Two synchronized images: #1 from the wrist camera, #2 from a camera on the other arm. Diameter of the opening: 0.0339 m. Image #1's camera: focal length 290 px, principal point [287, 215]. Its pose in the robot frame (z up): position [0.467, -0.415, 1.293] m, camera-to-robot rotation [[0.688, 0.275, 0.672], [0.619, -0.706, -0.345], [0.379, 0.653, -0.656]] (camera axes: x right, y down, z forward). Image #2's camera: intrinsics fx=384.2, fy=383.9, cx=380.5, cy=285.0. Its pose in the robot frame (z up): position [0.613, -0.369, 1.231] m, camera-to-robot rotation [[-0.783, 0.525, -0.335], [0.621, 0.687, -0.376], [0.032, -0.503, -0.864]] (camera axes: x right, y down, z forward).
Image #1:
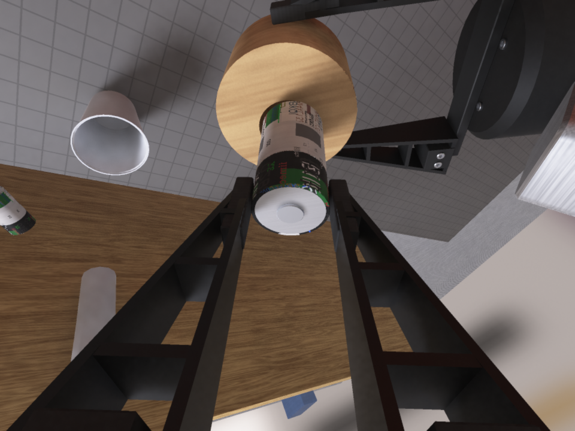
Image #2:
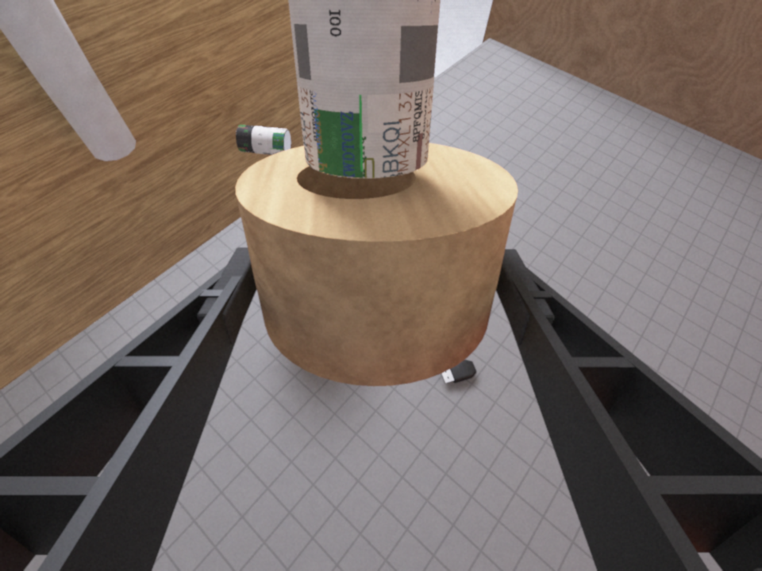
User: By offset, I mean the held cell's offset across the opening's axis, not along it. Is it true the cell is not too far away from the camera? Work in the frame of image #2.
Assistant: Yes
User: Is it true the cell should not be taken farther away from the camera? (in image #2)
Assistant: No
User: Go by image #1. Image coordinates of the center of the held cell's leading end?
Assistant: [292, 128]
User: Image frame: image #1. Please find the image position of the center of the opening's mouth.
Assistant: [288, 128]
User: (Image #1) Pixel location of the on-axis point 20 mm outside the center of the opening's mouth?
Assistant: [287, 149]
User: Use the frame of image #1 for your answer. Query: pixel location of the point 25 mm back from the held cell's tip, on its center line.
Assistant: [291, 157]
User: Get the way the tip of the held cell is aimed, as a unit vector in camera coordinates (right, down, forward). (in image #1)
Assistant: [0.03, -0.77, 0.64]
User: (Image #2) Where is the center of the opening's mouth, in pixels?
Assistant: [356, 175]
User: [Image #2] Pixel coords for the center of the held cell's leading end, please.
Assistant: [366, 158]
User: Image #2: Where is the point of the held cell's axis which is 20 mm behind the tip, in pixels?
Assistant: [365, 74]
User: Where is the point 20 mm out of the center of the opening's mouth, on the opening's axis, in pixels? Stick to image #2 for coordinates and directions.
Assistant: [354, 99]
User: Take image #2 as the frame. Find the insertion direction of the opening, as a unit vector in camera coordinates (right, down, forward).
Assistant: [-0.01, 0.81, 0.58]
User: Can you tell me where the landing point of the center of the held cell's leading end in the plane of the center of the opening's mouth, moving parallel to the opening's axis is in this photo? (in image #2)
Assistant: [367, 179]
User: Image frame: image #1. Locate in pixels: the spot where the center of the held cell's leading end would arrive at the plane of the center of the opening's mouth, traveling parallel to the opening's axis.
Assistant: [292, 122]
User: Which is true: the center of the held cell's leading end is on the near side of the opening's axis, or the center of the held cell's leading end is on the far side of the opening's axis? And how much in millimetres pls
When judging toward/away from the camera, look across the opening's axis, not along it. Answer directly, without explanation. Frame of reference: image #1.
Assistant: 3.5 mm to the near side
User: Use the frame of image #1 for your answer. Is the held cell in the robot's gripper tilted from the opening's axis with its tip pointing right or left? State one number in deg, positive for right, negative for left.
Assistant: 0
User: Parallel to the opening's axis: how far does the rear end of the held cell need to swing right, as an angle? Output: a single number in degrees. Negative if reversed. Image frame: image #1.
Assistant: 0
